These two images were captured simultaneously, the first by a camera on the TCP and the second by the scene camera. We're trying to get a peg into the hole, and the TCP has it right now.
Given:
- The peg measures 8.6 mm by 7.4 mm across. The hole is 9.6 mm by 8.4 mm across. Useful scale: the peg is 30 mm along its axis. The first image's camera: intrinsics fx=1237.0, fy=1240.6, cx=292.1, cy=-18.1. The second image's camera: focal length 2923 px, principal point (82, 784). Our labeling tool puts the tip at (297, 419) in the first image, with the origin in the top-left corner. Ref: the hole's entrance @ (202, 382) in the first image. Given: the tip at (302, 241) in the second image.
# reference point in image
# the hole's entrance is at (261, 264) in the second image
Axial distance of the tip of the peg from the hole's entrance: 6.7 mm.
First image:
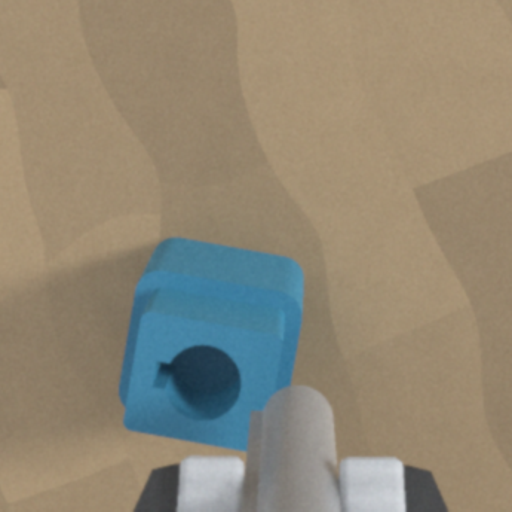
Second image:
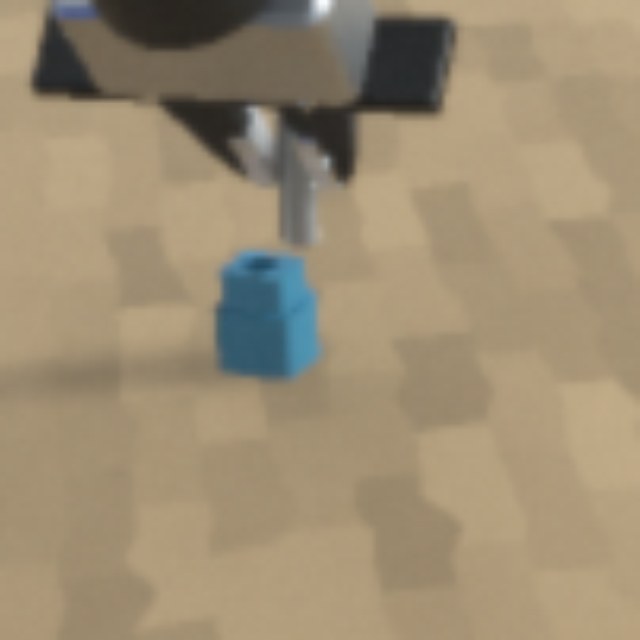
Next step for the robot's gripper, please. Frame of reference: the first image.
Twist the peg 10° clockwise, as seen from its back end. Move the peg 11 mm left. Then guide it straight in.
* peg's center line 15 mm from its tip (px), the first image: (298, 482)
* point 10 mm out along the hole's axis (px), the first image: (193, 419)
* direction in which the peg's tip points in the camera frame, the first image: [0.00, -0.03, 1.00]
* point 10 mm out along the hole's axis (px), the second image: (258, 223)
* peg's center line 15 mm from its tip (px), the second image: (299, 178)
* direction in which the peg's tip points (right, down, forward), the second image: [0.08, 0.84, 0.53]
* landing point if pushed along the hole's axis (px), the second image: (304, 268)
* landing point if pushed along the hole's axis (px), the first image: (298, 395)
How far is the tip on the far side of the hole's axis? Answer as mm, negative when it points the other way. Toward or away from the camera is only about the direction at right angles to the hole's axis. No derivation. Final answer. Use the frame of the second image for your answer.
-5
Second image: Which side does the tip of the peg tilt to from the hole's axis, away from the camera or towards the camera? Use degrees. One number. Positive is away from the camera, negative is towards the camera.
-1
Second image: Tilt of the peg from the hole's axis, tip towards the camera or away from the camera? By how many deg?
towards, 1°
